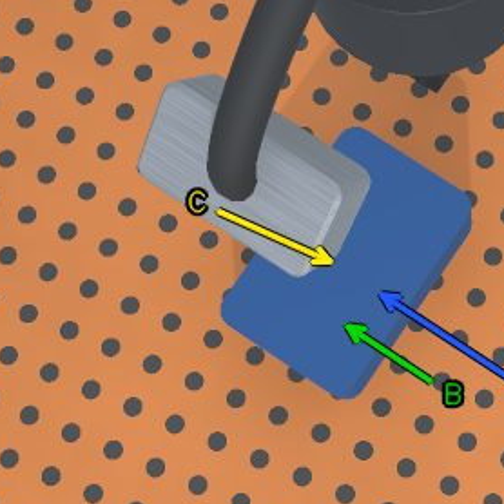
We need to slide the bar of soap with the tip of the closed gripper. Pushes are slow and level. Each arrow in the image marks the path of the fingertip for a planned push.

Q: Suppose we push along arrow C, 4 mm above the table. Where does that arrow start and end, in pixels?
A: From (219, 211) to (329, 261)

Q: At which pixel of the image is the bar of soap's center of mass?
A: (351, 264)

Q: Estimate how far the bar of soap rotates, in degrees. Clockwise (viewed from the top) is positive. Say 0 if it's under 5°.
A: 0
